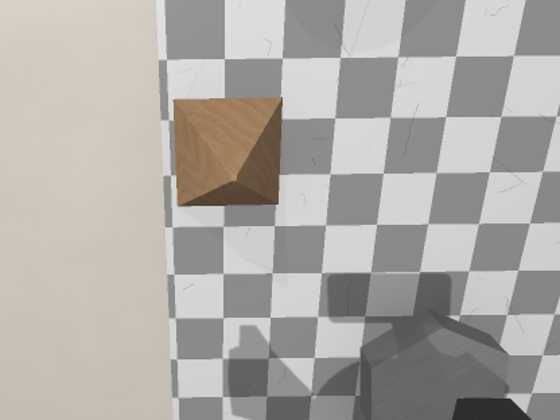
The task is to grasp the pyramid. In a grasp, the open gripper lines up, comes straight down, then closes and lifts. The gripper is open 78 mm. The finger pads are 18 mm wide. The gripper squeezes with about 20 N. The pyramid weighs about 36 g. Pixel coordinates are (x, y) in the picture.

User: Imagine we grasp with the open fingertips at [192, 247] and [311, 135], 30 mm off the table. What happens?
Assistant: It slips out of the fingers as they lift.
